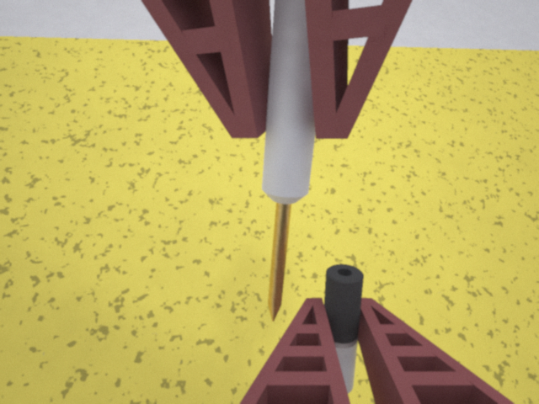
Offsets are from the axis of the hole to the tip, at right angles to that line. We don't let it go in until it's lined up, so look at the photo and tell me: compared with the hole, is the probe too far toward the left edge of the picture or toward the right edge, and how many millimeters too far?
Toward the left edge, 17.8 mm
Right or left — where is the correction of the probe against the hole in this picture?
Right
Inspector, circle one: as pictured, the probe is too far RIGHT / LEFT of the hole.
Left
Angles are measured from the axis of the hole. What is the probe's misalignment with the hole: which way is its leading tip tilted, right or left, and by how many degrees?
Left, 5 degrees
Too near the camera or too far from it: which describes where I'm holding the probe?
Too near the camera.
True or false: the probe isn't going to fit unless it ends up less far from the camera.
False
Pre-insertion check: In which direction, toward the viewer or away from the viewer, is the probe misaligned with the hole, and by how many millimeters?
Toward the viewer, 28.3 mm
